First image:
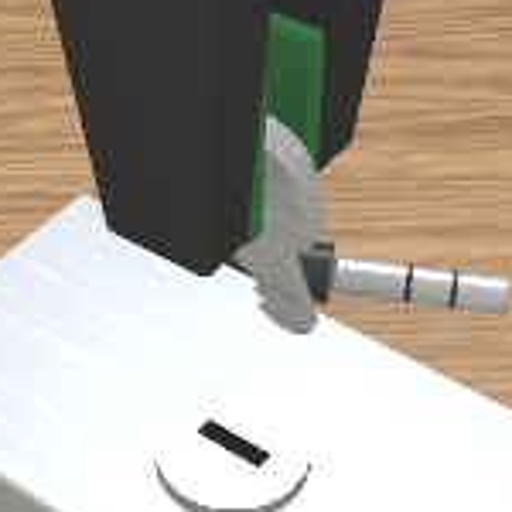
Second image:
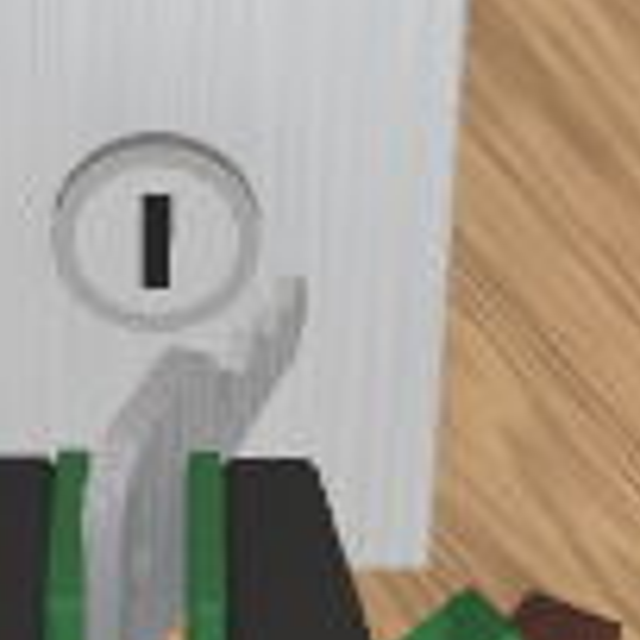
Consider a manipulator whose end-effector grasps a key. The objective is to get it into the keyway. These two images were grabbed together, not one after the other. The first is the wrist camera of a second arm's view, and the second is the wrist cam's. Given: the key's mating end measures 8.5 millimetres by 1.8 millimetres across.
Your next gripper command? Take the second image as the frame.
Tilt the key's tail end 20° to the right and 3° further from the camera, pivoting on its leading end. Move the key 11.9 mm to the left. Then guide it straight in.
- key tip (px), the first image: x=289, y=323
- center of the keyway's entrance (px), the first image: x=233, y=443
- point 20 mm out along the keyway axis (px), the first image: x=236, y=326
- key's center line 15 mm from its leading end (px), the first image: x=265, y=262
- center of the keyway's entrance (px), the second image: x=156, y=240
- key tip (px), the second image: x=297, y=292
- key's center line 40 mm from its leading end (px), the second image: x=126, y=554
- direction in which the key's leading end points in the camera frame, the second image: [0.34, -0.30, 0.89]
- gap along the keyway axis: 9.9 mm
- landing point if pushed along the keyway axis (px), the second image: x=291, y=236
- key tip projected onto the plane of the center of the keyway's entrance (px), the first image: x=285, y=378
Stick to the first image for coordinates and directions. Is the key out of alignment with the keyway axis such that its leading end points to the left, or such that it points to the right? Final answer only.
right
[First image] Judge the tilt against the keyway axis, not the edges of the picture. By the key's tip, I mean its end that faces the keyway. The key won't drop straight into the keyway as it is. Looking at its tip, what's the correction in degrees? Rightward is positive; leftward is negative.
-12°
